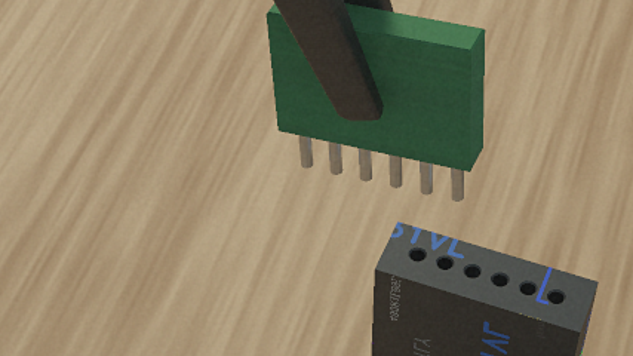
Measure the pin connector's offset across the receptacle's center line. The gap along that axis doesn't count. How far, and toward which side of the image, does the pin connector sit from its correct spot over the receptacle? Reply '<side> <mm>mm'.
left 18.7mm
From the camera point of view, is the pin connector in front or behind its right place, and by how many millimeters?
In front, 5.4 mm
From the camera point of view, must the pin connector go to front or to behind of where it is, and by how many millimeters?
To behind, 5.4 mm
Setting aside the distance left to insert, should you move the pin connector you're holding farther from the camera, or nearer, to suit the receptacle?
Farther
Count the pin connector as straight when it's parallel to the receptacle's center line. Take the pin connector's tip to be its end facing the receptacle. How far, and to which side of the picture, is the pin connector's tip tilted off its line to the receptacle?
4° to the right
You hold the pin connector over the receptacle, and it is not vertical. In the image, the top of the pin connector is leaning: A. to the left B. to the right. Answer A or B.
A
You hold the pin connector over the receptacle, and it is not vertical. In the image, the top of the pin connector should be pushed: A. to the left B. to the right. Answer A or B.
B
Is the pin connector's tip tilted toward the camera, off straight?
Yes.
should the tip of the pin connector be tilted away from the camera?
yes
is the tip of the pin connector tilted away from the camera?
no
